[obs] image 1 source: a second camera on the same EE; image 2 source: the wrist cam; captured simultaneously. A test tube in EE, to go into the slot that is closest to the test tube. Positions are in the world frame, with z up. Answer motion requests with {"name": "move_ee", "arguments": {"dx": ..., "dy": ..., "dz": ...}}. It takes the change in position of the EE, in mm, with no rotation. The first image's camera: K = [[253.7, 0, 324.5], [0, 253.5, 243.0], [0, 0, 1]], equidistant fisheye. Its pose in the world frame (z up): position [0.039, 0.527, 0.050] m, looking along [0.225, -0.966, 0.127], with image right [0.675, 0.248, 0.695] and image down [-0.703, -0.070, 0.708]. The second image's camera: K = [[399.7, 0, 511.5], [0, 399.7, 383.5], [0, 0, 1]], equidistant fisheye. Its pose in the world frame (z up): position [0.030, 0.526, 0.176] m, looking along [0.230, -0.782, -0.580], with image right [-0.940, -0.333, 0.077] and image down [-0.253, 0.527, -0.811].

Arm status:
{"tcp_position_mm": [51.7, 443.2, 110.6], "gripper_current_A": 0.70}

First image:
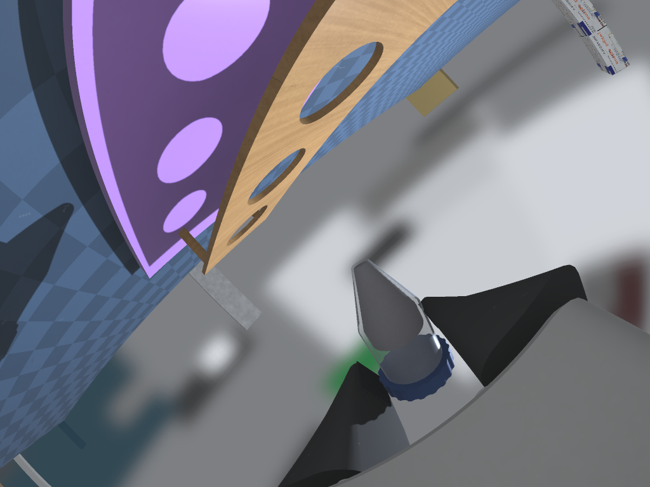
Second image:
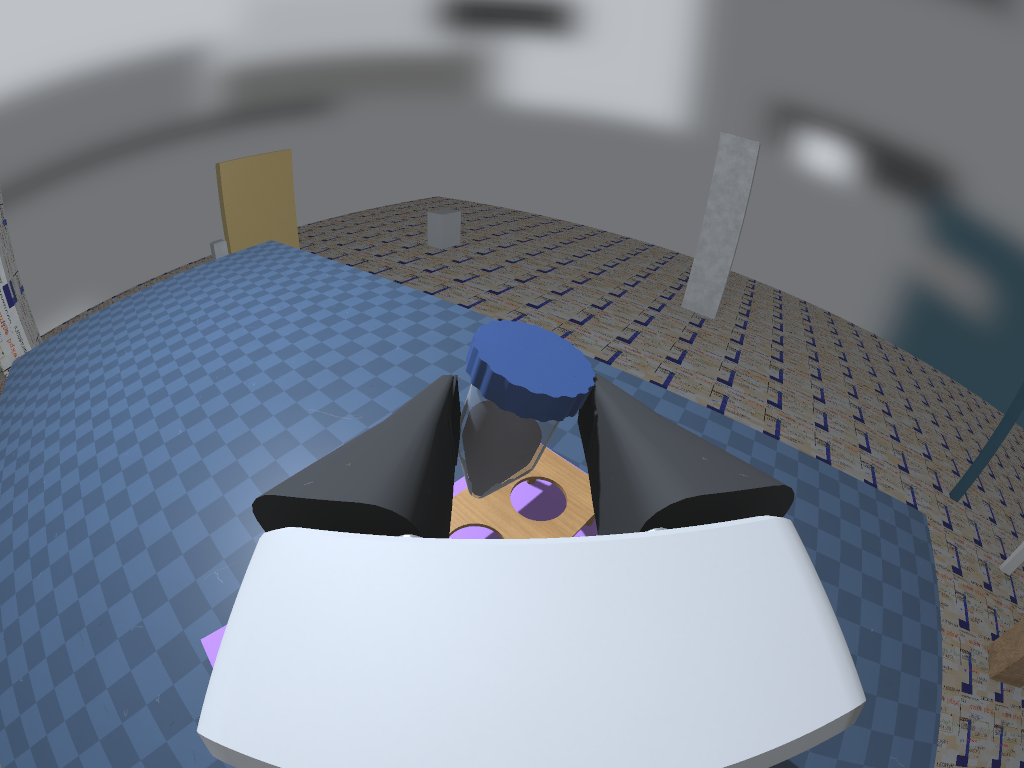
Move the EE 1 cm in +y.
{"name": "move_ee", "arguments": {"dx": 0.0, "dy": 10.0, "dz": 0.0}}
